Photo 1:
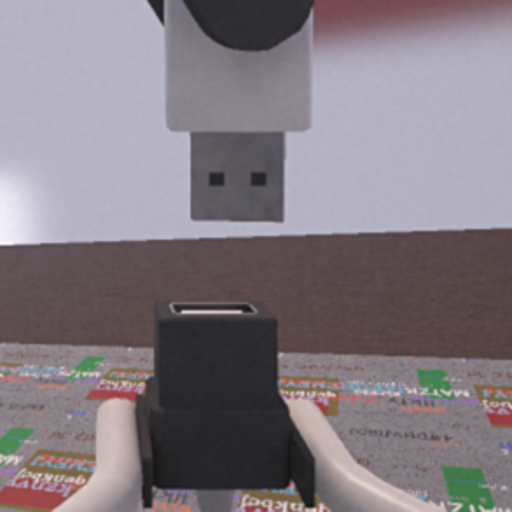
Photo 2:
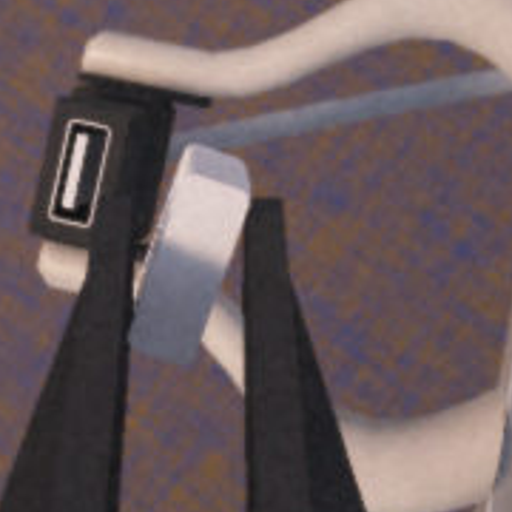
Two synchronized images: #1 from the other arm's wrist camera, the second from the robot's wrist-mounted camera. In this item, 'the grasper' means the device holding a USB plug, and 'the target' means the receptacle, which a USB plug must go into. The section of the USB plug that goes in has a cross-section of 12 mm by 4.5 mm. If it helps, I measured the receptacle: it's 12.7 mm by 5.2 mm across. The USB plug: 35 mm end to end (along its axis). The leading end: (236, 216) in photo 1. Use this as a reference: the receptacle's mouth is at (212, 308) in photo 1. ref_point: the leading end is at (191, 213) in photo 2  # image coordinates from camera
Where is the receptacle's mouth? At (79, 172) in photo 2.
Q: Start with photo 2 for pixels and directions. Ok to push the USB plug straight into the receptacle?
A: No. Swing the USB plug's rear end 9° left and 3° up in the image, pivoting on its leading end. Twist it 8° counterclockwise, as seen from its rear end. Shift the USB plug 18 mm left and 4 mm up in the image. Then slide it straight in.
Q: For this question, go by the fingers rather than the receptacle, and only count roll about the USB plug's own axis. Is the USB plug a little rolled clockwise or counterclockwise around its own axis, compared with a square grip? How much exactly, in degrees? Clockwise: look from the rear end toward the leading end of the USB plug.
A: 19° clockwise
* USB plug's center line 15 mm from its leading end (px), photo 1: (236, 105)
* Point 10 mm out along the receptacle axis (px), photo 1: (211, 245)
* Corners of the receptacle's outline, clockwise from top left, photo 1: (171, 304), (248, 304), (256, 313), (175, 313)
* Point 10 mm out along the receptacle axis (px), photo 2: (60, 178)
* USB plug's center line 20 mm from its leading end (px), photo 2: (189, 242)
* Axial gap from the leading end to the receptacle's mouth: 17 mm
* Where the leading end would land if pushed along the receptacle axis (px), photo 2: (212, 201)
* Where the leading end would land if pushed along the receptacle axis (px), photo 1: (237, 347)
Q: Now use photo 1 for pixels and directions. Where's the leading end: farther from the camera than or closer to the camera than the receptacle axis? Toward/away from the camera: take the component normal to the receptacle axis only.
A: Closer
